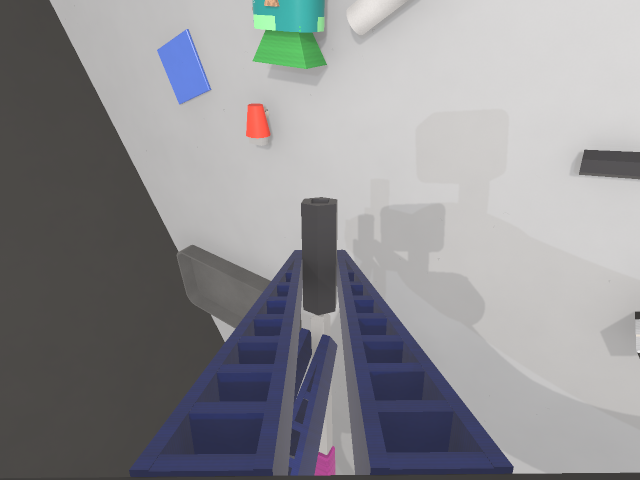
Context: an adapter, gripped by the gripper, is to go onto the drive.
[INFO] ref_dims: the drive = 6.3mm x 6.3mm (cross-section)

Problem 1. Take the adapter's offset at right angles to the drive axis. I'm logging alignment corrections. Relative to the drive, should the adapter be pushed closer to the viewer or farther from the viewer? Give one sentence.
It should be pushed farther from the viewer.
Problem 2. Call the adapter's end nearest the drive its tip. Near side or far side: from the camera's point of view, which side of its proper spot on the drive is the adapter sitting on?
Near side
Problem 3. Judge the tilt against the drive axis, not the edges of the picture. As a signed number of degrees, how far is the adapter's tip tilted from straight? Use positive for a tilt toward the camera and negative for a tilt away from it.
+2°
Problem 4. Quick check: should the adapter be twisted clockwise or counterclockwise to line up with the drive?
clockwise
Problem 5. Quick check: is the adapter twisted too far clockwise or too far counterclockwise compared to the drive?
counterclockwise
